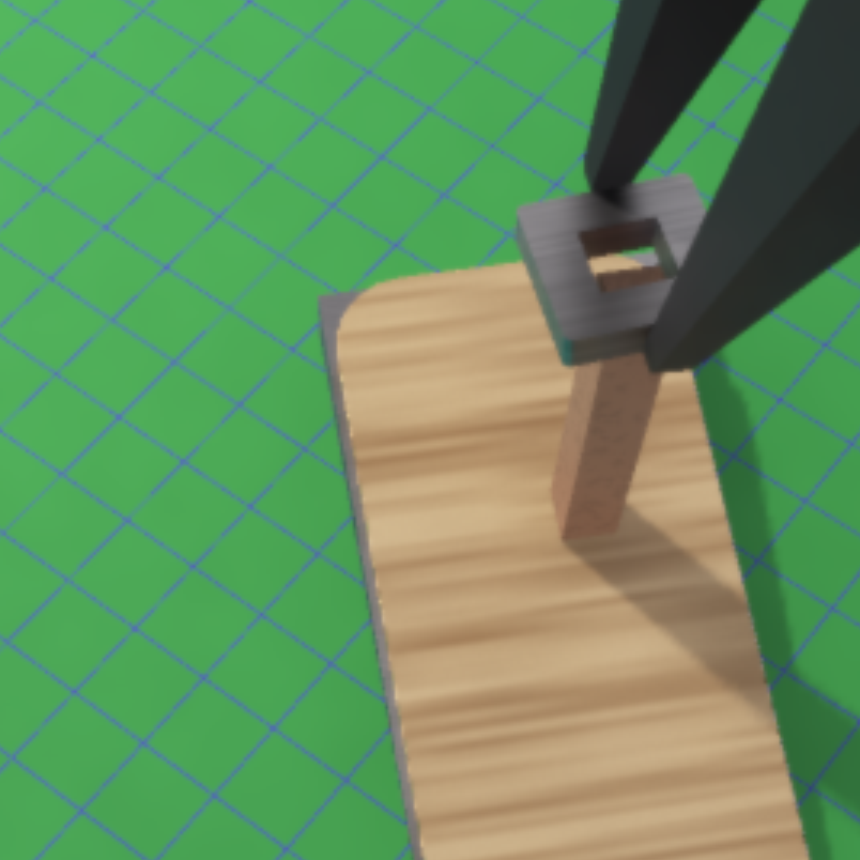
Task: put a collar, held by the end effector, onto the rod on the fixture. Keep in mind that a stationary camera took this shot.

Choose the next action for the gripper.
Swing the collar's back end 5° right and 9° closer to the camera, pivoting on its leading end. Twist it 5° clockwise, as seen from its back end. Move the collar 1.5 mm right. Then guide it straight on.
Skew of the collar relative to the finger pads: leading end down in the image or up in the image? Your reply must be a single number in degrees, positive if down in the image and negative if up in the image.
10
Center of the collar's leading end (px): (625, 284)
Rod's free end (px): (636, 296)
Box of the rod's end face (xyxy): [601, 266, 672, 326]
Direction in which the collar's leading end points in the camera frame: [0.02, 0.48, 0.88]
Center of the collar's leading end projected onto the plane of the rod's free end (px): (623, 293)
